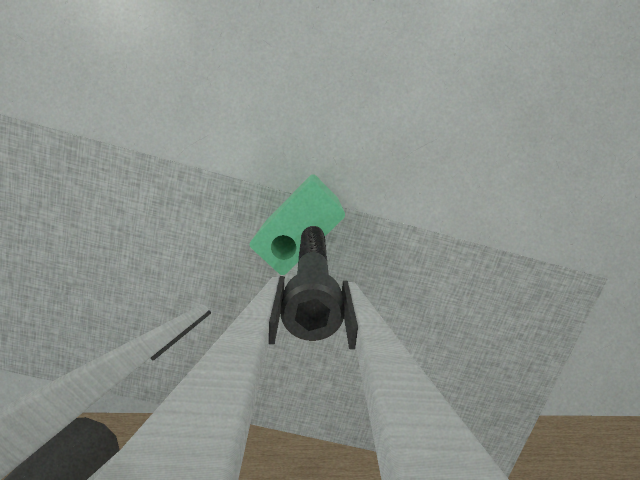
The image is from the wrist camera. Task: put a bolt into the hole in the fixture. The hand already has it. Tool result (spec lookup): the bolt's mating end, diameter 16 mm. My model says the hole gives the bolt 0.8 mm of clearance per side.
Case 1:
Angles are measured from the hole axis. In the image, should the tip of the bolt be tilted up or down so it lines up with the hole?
down
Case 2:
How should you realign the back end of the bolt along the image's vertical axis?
Tilt it up
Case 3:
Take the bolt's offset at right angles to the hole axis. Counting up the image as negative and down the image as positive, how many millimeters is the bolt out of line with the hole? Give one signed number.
-9.0 mm
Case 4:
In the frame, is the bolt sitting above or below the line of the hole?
Above
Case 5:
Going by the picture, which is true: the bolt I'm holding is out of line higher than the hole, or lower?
higher
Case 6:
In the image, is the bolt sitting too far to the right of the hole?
Yes
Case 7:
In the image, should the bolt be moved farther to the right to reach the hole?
No
